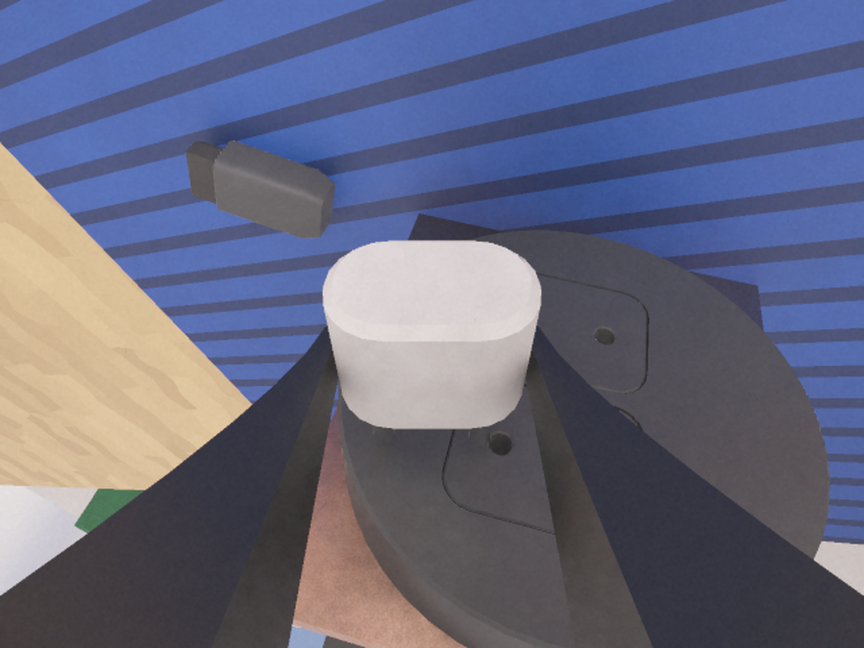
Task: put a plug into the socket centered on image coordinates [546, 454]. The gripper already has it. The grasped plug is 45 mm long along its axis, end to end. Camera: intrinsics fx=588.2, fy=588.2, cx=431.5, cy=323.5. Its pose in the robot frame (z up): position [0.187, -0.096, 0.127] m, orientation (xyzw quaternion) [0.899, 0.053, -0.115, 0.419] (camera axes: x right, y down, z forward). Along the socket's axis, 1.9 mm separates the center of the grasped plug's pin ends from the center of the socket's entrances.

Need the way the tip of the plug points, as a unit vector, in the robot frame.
[0.00, -1.00, 0.00]
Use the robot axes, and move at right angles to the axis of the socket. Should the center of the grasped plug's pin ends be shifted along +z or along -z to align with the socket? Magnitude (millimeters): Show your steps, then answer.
Move right ≈ 23.0 mm, along [1.00, -0.06, 0.05]
Move to the far side ≈ 4.7 mm, along [0.05, 0.00, -1.00]
z: 23.0 × 0.05 + 4.7 × -1.0 = -3.6 mm
=> -z, 3.6 mm
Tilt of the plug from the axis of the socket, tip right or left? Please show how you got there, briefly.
Tip at (432, 436)
30 mm back along its center line: (432, 345)
If it were straight, that would be at (442, 347)
The difference has a component of 10.2 px left
At about 6.13 px/mm, that's 10.2 / 6.13 = 1.7 mm
Its rear end leans asin(1.7 / 30) = 3° that way, so its tip points right
=> right
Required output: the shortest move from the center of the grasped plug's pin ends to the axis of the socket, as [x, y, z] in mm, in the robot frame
[23.2, -1.3, -3.6]
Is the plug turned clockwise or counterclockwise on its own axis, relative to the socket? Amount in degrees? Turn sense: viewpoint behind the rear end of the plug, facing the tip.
counterclockwise, 15 deg
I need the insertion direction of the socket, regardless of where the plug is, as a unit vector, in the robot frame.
[-0.06, -1.00, 0.00]
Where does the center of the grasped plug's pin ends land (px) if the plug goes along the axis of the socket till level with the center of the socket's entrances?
(431, 441)
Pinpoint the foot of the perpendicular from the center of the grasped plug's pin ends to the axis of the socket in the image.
(548, 450)
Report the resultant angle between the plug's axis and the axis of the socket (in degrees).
3 deg
